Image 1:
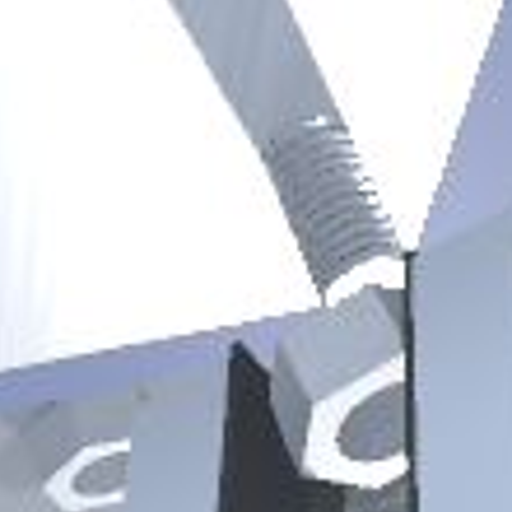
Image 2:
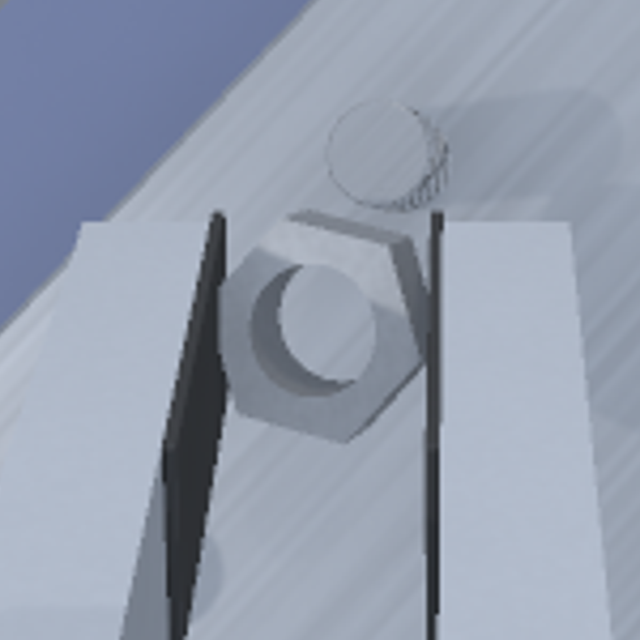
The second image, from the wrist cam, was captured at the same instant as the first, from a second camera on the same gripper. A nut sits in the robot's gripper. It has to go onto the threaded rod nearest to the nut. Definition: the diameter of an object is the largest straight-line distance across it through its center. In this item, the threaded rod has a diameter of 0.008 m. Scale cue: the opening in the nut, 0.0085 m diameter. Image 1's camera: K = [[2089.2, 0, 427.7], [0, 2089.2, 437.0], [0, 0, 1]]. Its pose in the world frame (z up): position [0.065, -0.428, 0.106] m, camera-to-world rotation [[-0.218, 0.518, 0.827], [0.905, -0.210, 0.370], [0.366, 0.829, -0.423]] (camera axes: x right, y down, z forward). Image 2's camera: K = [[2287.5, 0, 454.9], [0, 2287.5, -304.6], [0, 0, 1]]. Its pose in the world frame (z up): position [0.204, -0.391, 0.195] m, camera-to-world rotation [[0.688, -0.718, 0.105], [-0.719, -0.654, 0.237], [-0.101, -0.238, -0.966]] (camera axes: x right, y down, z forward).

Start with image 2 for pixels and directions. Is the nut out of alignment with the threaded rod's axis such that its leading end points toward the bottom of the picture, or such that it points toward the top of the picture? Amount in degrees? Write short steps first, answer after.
Leading end at [339, 316]
10 mm back along its center line: [298, 337]
If it were straight, that would be at [316, 320]
The difference has a component of 17.3 px toward the bottom of the picture
At about 16.38 px/mm, that's 17.3 / 16.38 = 1.1 mm
Its back end leans asin(1.1 / 10) = 6° that way, so its leading end points toward the top of the picture
=> 6° up
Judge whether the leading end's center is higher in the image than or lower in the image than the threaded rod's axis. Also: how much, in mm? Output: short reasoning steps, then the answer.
Leading end at [339, 316], threaded rod at [378, 153]
Gap along the axis ≈ 10.4 mm
Pushed straight on, it lands at [361, 313]
Its miss has a component of 160.0 px toward the bottom of the picture
Scale that way ≈ 14.17 px/mm
Offset = 160.0 / 14.17 = 11.3 mm
=> 11.3 mm lower
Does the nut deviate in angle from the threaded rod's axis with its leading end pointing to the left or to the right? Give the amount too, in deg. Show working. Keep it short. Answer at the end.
Leading end at [339, 316]
10 mm back along its center line: [298, 337]
If it were straight, that would be at [316, 320]
The difference has a component of 17.7 px to the left
At about 15.61 px/mm, that's 17.7 / 15.61 = 1.1 mm
Its back end leans asin(1.1 / 10) = 6° that way, so its leading end points to the right
=> 6° right
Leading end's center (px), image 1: [354, 351]
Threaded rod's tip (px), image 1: [369, 288]
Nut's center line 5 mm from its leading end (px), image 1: [382, 402]
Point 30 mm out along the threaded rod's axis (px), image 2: [311, 130]
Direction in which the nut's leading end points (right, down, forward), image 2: [0.21, 0.13, 0.97]
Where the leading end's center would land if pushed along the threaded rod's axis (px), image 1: [304, 236]
